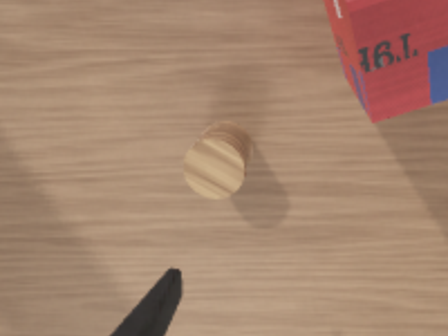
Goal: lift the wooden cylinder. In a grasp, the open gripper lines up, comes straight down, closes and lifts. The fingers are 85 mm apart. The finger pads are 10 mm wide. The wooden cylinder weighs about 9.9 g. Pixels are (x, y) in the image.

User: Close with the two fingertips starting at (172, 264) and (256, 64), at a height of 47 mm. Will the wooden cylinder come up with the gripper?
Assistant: No.
